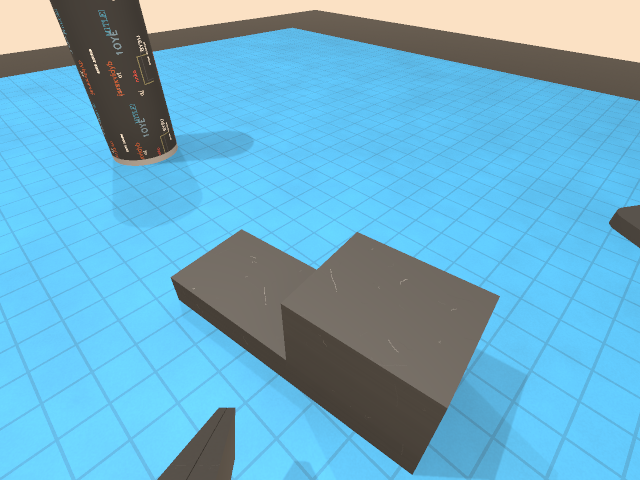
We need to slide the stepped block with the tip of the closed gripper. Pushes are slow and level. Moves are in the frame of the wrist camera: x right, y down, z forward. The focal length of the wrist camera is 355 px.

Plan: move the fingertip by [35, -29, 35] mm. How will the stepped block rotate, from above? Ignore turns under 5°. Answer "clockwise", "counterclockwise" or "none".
none

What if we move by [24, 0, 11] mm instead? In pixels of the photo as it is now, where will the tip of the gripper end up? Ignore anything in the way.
[311, 411]

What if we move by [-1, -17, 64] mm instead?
[262, 321]

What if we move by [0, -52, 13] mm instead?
[238, 251]

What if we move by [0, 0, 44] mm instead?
[255, 373]

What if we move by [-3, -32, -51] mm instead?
[117, 397]
